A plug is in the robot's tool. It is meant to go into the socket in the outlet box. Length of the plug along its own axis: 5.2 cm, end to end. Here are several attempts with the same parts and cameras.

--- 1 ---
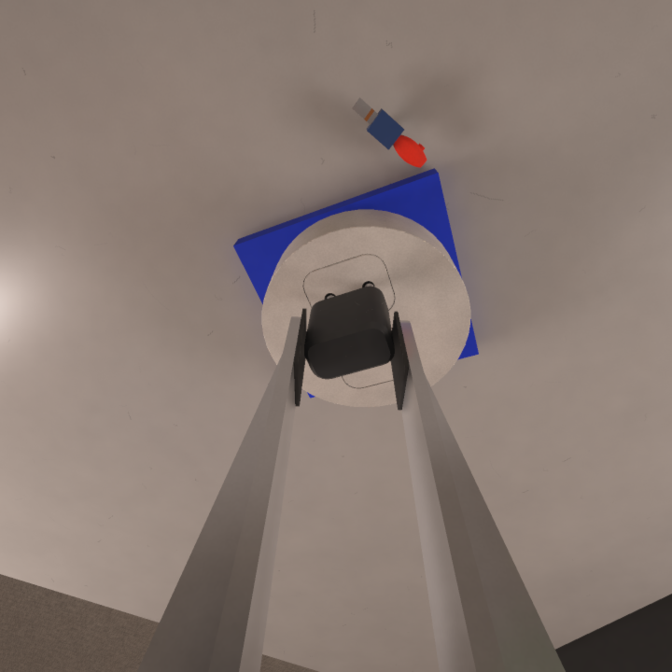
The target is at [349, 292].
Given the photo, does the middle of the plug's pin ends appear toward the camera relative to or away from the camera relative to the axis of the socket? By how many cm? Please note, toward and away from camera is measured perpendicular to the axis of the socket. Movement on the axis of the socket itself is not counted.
0.00 cm
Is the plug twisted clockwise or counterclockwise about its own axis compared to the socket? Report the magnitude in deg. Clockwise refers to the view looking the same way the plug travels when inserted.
0°
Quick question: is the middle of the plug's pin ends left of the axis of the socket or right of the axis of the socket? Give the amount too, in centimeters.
0.04 cm right
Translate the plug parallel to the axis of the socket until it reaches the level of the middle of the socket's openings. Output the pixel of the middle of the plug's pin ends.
[350, 292]
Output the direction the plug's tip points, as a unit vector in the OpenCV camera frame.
[0.04, -0.52, 0.86]

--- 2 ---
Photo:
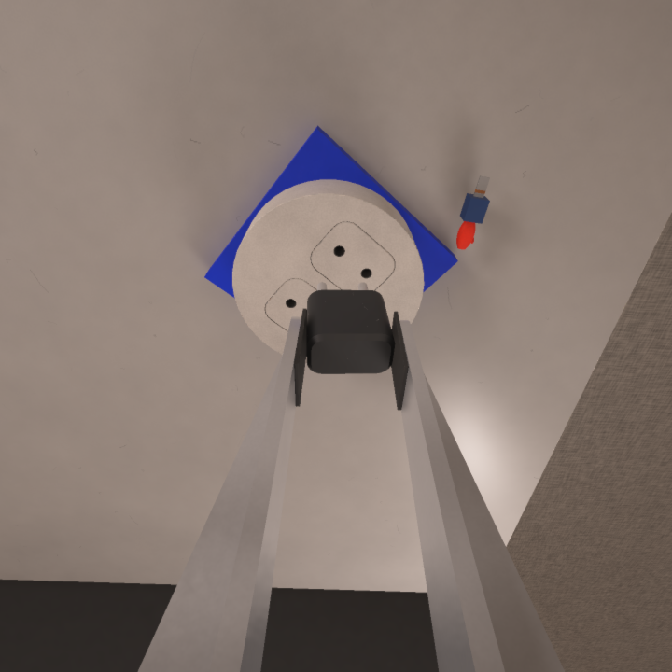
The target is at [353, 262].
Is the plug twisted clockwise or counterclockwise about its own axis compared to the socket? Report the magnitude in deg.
39° counterclockwise
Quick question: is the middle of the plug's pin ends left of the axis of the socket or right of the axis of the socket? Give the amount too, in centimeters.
0.57 cm left
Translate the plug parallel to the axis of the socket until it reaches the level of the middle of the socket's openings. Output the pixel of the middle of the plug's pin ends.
[342, 262]
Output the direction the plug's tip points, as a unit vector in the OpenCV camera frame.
[-0.05, -0.60, 0.80]

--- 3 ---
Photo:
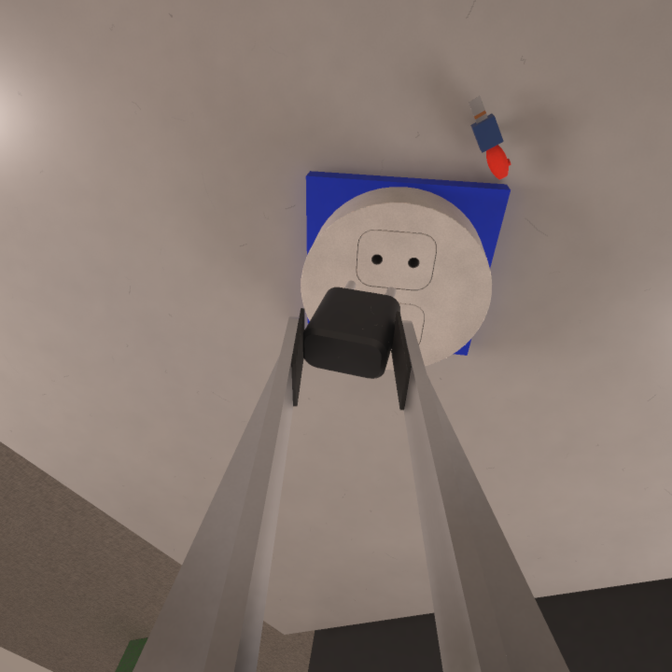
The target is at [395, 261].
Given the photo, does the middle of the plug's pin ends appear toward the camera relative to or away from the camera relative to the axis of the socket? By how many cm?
0.09 cm away
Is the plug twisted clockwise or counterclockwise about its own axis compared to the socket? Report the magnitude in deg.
0°
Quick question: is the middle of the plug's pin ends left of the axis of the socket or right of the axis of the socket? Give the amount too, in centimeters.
0.99 cm left
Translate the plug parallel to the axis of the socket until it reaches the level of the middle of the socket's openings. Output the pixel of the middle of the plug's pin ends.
[376, 260]
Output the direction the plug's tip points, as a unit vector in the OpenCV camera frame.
[0.28, -0.58, 0.77]

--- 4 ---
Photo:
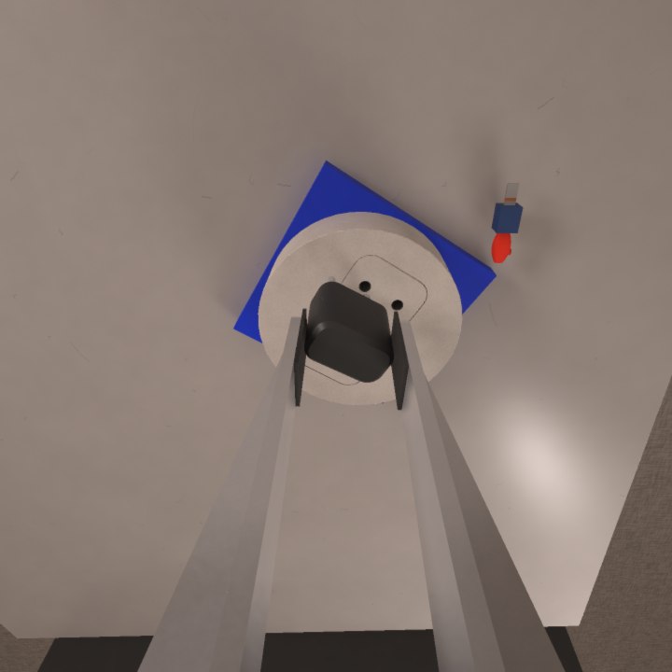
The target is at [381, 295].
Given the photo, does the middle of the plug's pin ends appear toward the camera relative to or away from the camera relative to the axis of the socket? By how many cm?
0.72 cm toward
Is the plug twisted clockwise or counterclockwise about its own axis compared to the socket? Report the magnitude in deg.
2° counterclockwise
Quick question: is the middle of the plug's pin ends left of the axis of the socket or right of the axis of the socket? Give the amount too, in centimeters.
1.54 cm left
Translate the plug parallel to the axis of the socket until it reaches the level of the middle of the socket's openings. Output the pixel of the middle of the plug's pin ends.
[348, 284]
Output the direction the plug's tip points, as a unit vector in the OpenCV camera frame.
[0.02, -0.57, 0.82]

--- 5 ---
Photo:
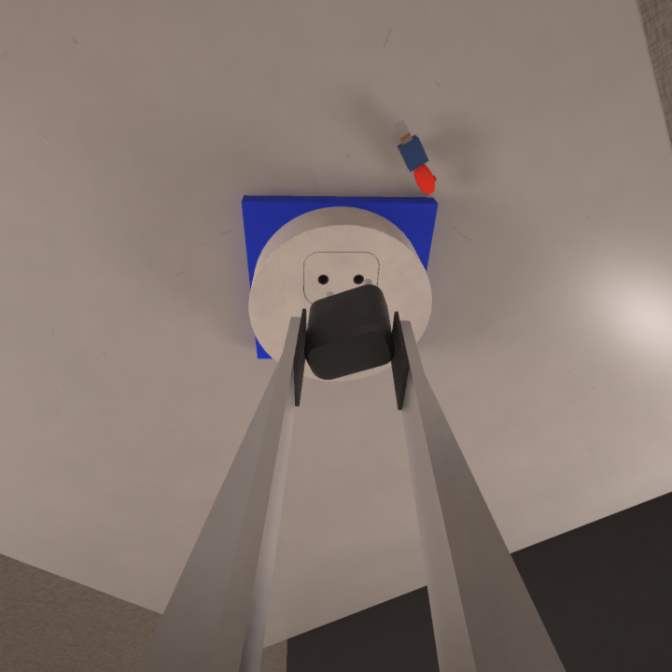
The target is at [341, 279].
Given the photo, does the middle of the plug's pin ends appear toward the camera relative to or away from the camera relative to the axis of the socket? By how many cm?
0.90 cm toward
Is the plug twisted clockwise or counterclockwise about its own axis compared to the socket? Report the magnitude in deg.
22° counterclockwise
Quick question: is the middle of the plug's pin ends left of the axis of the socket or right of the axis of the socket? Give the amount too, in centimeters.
0.30 cm right
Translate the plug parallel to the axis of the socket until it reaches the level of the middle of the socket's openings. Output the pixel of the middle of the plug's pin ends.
[344, 263]
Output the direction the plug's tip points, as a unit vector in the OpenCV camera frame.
[0.02, -0.57, 0.82]

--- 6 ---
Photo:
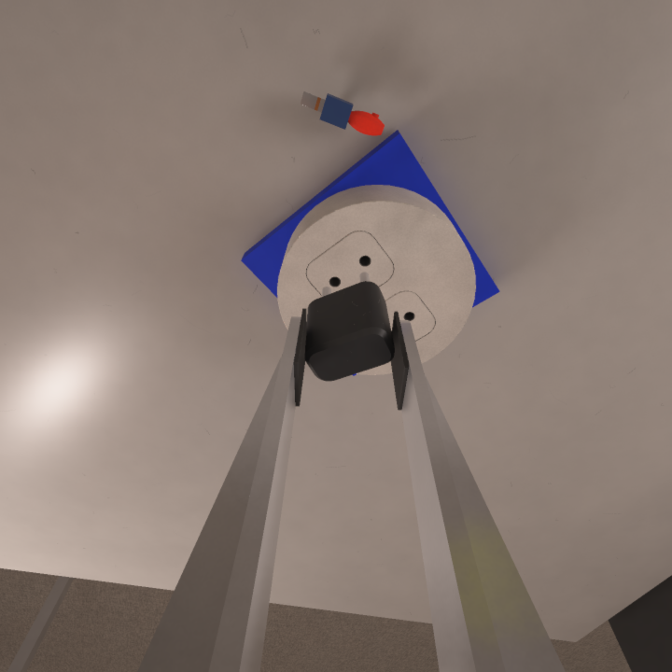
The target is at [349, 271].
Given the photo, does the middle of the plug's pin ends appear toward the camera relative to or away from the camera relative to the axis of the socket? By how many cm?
0.27 cm toward
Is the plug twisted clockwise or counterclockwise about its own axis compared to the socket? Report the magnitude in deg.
14° clockwise
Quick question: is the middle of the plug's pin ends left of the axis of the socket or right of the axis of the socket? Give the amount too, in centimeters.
0.23 cm left
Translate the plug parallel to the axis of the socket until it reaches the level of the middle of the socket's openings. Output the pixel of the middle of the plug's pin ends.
[345, 266]
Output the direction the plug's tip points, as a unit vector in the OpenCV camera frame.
[-0.02, -0.64, 0.77]

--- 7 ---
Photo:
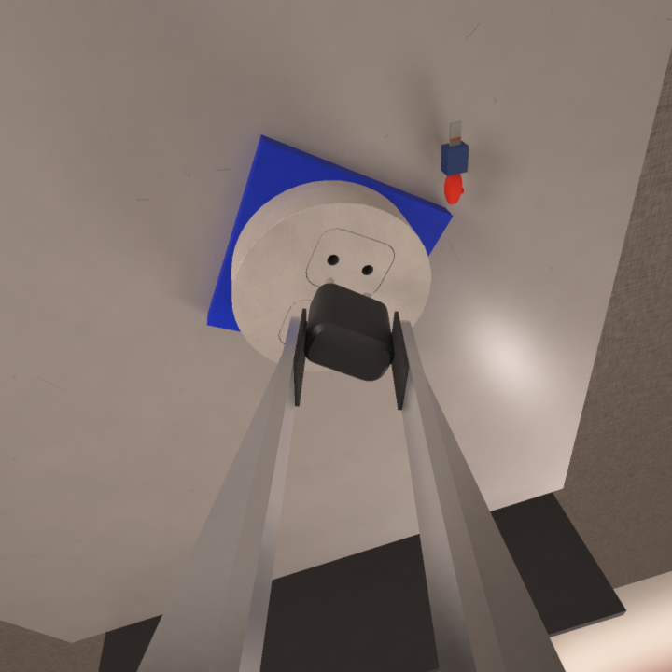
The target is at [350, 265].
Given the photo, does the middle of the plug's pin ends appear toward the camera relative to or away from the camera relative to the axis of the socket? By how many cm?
0.33 cm away
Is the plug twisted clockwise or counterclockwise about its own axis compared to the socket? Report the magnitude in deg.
0°
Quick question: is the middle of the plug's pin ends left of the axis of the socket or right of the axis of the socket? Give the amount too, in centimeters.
0.51 cm left
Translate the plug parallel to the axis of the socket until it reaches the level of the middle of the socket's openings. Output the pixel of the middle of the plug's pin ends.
[343, 274]
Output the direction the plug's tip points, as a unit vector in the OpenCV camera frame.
[0.02, -0.57, 0.82]

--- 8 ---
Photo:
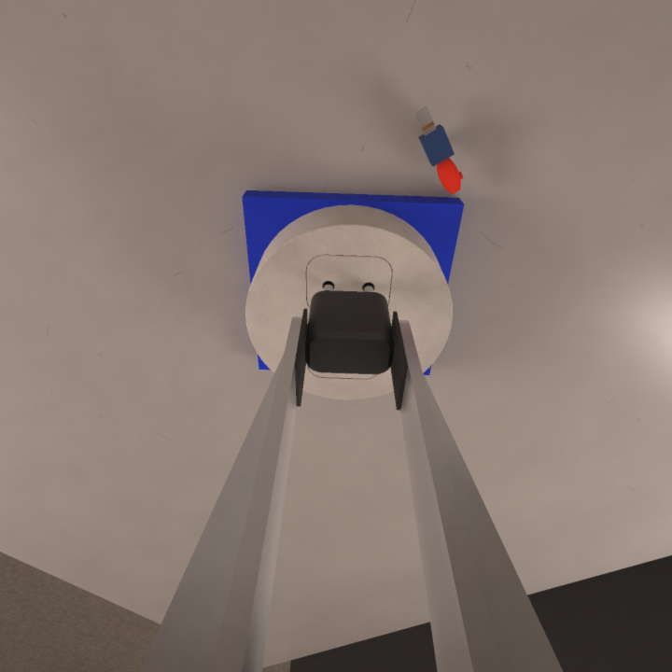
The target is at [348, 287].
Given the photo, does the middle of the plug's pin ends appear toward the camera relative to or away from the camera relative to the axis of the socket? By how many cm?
0.00 cm
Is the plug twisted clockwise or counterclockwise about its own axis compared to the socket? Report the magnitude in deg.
0°
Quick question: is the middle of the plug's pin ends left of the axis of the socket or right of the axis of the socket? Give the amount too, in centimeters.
0.00 cm
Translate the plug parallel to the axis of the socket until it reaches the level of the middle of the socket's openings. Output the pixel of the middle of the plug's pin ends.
[348, 287]
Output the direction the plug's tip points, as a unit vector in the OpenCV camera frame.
[0.02, -0.57, 0.82]
